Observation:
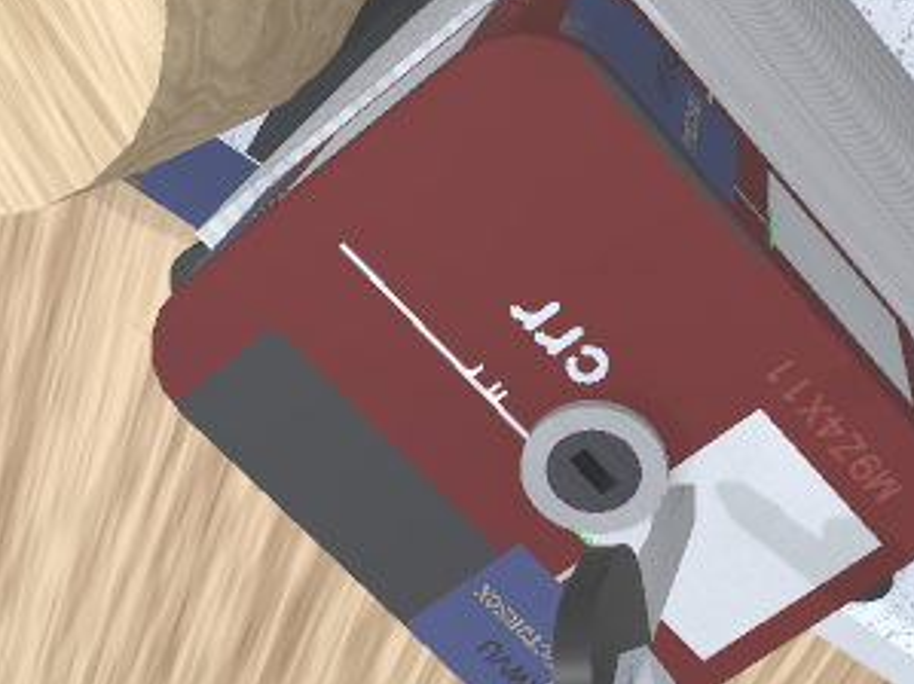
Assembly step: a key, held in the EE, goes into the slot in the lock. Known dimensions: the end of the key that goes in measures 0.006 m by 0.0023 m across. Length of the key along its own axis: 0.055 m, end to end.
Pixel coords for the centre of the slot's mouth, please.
(593, 471)
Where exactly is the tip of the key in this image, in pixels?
(685, 491)
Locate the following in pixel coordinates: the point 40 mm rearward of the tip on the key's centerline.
(618, 660)
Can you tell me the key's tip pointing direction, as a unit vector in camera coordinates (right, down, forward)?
[0.14, -0.20, 0.97]
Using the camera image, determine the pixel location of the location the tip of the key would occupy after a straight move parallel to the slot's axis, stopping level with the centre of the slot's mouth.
(688, 463)
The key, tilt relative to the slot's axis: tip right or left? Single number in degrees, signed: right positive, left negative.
8
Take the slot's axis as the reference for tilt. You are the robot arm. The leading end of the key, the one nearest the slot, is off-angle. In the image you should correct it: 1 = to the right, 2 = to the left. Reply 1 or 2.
2
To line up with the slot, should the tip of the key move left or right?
Left
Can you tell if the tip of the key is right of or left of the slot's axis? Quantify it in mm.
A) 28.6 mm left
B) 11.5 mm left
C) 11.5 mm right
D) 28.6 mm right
C
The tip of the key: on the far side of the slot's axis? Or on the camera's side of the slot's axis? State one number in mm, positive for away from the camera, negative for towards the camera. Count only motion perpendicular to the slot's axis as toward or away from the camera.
-3.0
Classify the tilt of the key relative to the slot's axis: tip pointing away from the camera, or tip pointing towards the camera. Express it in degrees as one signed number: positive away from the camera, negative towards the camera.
8
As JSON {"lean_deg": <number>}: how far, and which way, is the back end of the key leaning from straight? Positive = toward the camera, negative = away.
{"lean_deg": 8}
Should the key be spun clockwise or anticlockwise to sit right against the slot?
anticlockwise
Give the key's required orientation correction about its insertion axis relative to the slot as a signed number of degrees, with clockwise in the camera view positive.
-31°
